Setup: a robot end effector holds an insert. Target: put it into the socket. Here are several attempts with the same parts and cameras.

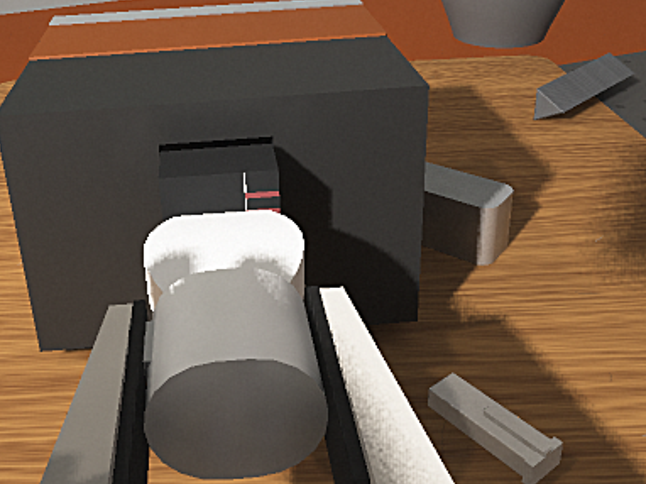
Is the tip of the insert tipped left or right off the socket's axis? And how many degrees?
0 degrees

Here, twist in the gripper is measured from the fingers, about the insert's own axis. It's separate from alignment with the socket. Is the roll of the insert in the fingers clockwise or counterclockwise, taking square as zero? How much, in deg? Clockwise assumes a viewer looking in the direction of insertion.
0 degrees

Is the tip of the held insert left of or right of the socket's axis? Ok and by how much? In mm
0.0 mm

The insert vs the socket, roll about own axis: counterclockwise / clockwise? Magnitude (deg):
0 degrees

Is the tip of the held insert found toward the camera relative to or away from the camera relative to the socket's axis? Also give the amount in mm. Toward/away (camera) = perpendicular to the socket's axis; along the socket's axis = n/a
0.0 mm
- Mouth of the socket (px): (219, 191)

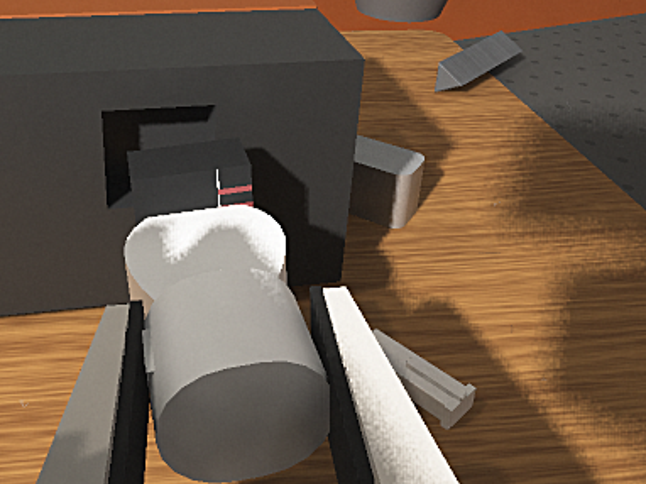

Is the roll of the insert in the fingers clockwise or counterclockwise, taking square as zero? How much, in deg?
0 degrees

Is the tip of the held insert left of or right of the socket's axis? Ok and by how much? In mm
Right, 4.6 mm

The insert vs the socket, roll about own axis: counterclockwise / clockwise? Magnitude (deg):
Counterclockwise, 4 degrees

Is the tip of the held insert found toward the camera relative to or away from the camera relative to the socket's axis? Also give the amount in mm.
Away, 5.5 mm
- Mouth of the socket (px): (160, 158)

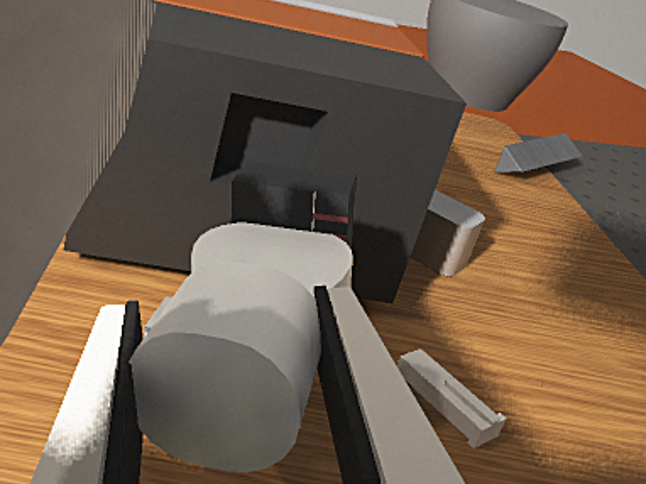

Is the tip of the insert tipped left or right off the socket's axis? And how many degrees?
Right, 17 degrees

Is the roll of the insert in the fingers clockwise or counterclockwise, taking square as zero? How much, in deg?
Clockwise, 5 degrees

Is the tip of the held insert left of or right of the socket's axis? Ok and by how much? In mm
Right, 3.6 mm

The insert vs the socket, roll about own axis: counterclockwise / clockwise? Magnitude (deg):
Counterclockwise, 12 degrees

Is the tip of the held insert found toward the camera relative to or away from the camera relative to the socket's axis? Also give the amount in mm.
Away, 5.7 mm
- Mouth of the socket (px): (268, 147)

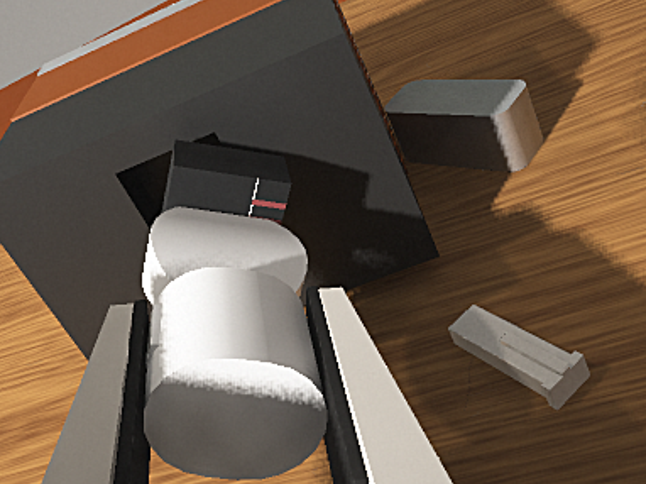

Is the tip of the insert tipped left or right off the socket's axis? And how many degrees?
Left, 3 degrees

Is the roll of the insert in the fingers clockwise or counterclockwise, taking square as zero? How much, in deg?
Clockwise, 14 degrees

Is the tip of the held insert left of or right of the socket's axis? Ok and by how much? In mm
Right, 7.2 mm

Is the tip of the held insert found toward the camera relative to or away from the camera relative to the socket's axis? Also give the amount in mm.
Toward, 3.8 mm
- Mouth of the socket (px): (189, 196)

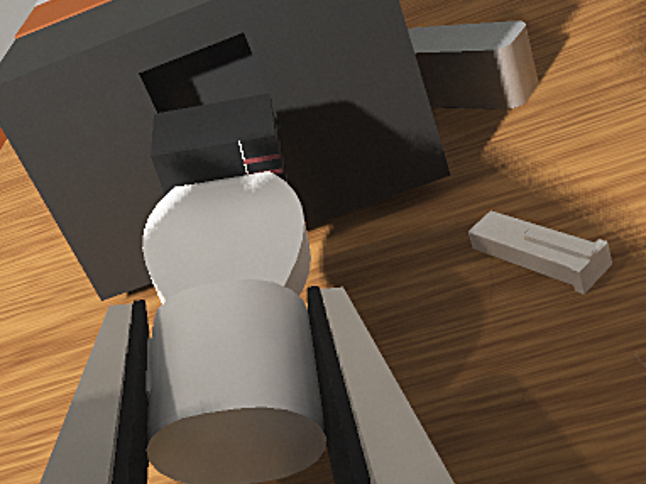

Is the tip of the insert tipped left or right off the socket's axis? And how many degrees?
Right, 2 degrees

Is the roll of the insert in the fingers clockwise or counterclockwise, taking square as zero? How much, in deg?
Counterclockwise, 9 degrees

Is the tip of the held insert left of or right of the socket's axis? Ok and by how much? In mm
Right, 1.6 mm

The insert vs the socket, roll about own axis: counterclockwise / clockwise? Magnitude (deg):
Clockwise, 9 degrees

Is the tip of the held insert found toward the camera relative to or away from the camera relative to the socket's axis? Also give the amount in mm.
Away, 5.0 mm
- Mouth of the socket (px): (211, 101)

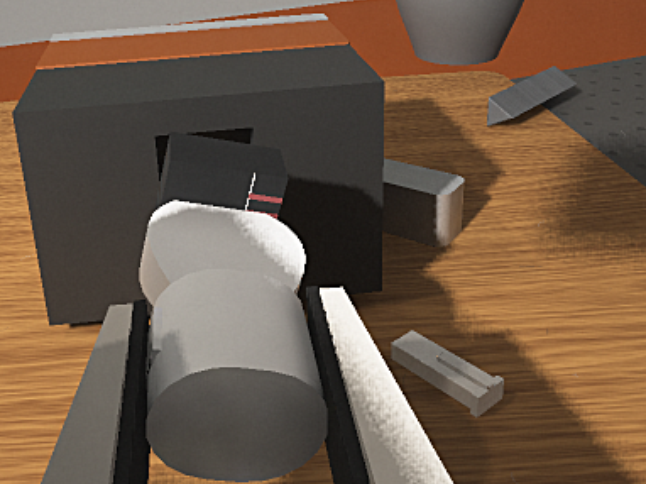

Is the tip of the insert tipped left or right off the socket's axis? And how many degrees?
Right, 2 degrees

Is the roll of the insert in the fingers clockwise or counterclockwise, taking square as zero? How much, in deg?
Clockwise, 15 degrees

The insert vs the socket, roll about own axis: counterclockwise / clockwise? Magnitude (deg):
Clockwise, 15 degrees

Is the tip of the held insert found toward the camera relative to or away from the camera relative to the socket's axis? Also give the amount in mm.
Toward, 10.5 mm
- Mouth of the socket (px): (207, 176)

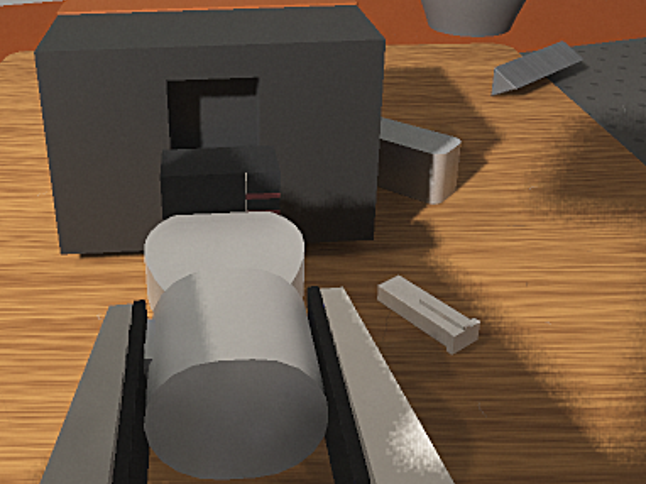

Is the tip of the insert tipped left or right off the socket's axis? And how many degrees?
0 degrees

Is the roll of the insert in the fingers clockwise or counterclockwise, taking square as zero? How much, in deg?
Clockwise, 2 degrees

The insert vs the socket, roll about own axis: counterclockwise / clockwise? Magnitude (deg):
0 degrees

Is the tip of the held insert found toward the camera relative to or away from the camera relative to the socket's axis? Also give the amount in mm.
Toward, 0.3 mm
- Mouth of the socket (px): (214, 121)

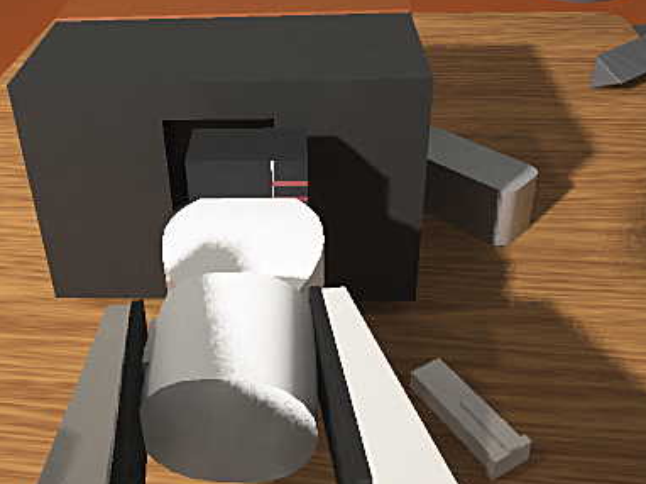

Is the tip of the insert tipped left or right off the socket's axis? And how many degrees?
0 degrees

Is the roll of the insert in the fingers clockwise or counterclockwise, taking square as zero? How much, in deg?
0 degrees

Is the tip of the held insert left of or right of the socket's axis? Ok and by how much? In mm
Right, 7.8 mm

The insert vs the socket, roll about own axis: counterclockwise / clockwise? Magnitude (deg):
0 degrees

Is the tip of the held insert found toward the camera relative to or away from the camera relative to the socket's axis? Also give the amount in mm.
Toward, 4.4 mm
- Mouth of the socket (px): (221, 167)
